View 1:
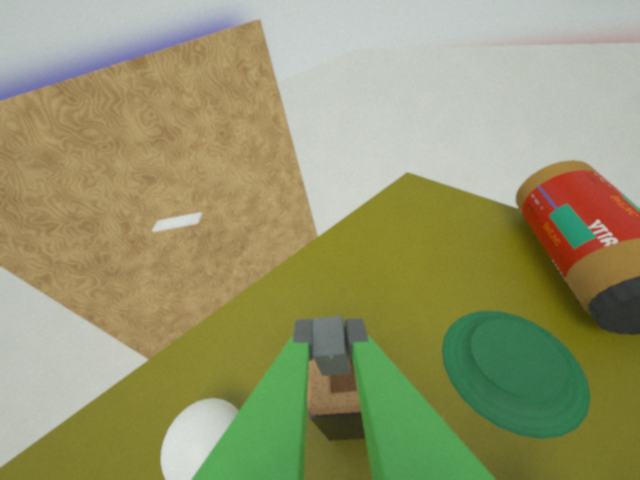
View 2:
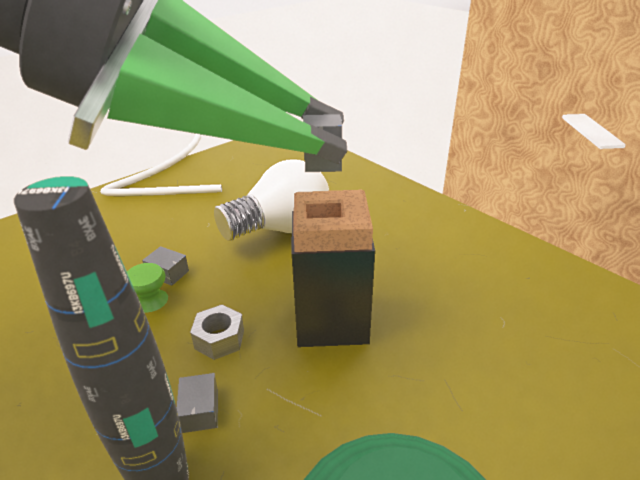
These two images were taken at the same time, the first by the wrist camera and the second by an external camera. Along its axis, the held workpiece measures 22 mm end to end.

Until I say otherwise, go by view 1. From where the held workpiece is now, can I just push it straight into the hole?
Yes. It's lined up and straight, so guide it straight in.
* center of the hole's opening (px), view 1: (341, 373)
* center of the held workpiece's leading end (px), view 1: (335, 356)
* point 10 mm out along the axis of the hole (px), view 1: (339, 366)
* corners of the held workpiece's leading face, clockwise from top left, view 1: (321, 341), (347, 338), (351, 373), (322, 376)
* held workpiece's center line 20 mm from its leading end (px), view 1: (328, 337)
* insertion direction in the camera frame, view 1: [0.20, 0.69, 0.69]
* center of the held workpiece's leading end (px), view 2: (322, 165)
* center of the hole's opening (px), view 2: (324, 208)
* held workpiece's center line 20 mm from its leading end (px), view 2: (322, 125)
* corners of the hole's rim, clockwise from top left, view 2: (305, 202), (340, 200), (342, 215), (306, 217)
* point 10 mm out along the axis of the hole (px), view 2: (323, 191)
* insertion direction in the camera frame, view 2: [0.01, 0.82, 0.58]
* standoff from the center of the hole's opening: 24.0 mm
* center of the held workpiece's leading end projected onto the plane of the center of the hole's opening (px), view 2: (323, 208)
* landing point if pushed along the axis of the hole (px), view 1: (342, 374)
